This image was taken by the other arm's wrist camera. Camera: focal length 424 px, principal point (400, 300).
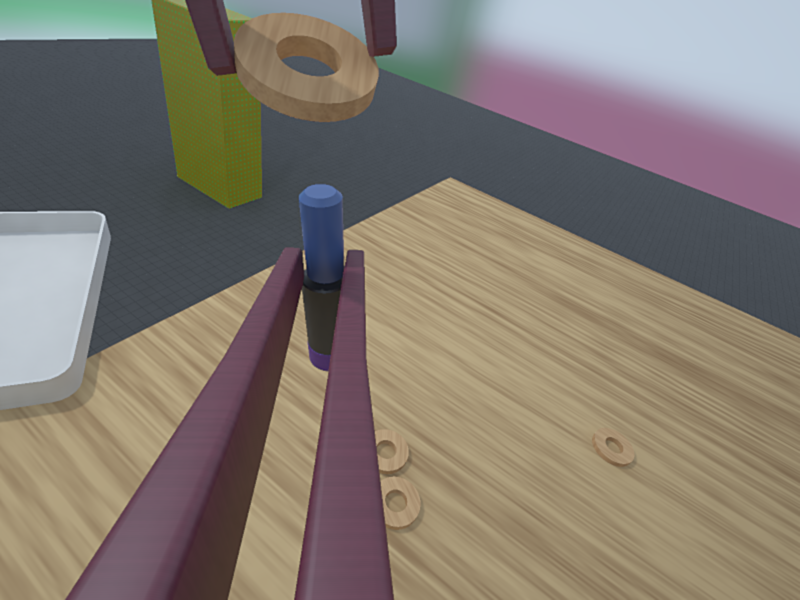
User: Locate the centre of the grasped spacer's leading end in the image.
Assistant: (307, 75)
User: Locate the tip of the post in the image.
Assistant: (320, 191)
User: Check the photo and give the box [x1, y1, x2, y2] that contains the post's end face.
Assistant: [304, 184, 335, 198]
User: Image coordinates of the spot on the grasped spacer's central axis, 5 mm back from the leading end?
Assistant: (309, 57)
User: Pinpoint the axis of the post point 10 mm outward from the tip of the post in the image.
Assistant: (318, 160)
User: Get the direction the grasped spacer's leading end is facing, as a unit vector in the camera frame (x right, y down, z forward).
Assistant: [-0.27, 0.48, 0.83]
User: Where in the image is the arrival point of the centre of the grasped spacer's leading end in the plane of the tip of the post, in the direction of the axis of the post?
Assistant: (316, 187)
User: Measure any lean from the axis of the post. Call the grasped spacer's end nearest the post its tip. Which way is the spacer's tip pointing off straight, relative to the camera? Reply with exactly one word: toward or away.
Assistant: away
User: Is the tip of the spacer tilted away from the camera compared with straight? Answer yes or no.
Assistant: yes
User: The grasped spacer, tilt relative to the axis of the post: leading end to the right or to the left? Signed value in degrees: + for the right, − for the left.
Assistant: -9
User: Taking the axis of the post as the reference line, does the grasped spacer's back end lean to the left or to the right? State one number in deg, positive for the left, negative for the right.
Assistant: -9
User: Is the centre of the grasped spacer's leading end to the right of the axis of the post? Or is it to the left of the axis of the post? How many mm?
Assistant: 1.3 mm left
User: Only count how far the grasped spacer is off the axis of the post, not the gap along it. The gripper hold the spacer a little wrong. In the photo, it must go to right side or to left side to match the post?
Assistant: Right side
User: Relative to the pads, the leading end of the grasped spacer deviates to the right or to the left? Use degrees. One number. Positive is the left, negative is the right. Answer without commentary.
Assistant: 15
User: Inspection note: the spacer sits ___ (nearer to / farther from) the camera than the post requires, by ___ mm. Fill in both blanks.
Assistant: Farther from, 2.8 mm
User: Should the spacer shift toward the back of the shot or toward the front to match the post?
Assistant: Toward the front
